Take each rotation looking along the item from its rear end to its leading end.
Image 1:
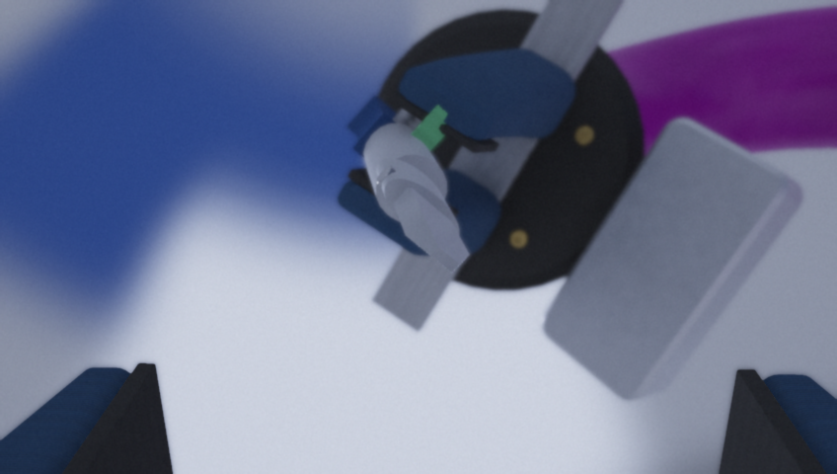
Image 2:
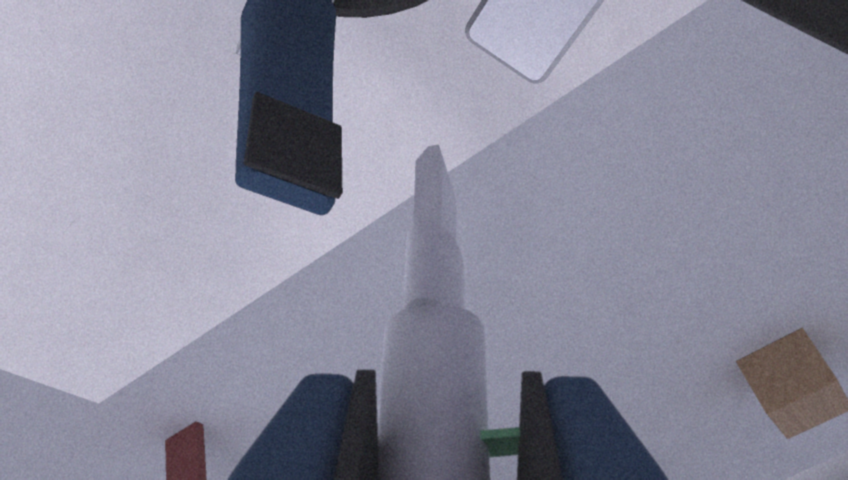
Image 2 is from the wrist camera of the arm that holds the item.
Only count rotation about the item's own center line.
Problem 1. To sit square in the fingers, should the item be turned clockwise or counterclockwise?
Clockwise
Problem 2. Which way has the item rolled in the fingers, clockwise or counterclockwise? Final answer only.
Counterclockwise
